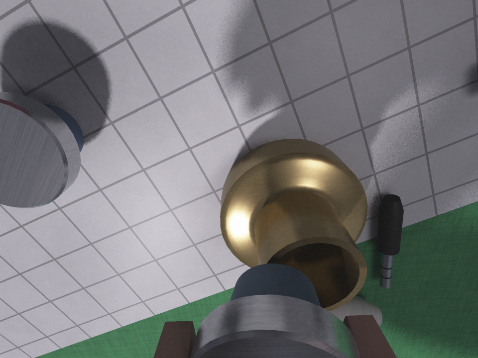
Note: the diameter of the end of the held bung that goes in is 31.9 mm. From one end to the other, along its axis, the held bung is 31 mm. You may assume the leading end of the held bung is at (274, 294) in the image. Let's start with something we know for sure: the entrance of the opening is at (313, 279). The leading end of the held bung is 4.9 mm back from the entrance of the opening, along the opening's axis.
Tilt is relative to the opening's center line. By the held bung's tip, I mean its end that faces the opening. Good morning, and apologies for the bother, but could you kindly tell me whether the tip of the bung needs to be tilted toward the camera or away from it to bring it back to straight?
Toward
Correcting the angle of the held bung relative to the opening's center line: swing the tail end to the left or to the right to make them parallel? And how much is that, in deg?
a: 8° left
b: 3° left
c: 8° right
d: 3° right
c
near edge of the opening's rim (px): (306, 244)
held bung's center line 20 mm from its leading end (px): (274, 350)
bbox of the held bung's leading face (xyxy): [234, 263, 315, 322]
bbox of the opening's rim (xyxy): [268, 243, 359, 310]
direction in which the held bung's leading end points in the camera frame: [0.12, -0.42, 0.90]
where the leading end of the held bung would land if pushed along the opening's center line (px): (272, 283)
